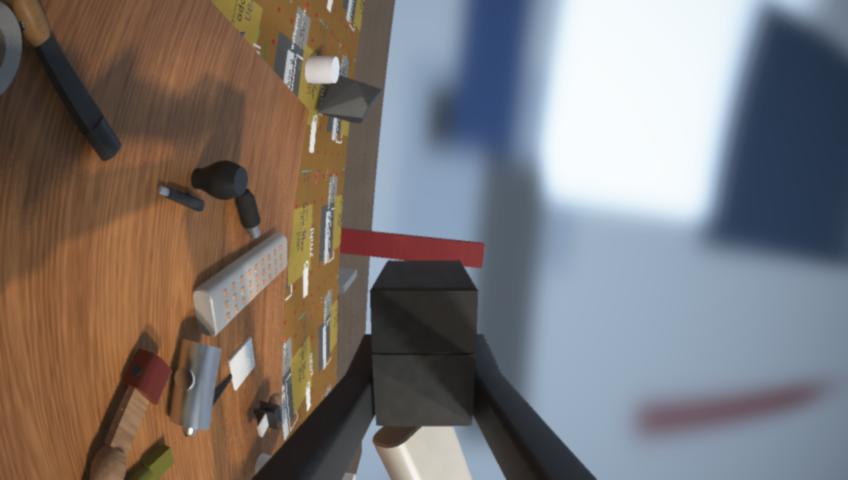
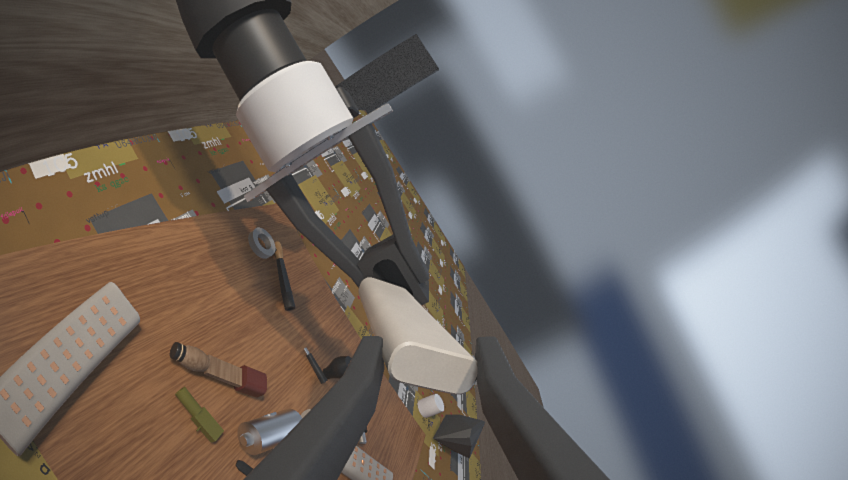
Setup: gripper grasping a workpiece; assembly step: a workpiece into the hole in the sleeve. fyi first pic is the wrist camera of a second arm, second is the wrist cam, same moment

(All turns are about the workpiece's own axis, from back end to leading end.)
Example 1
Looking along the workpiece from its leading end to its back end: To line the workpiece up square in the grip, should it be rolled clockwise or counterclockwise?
clockwise

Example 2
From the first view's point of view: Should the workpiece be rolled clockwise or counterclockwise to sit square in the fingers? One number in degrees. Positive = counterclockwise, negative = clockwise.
-20
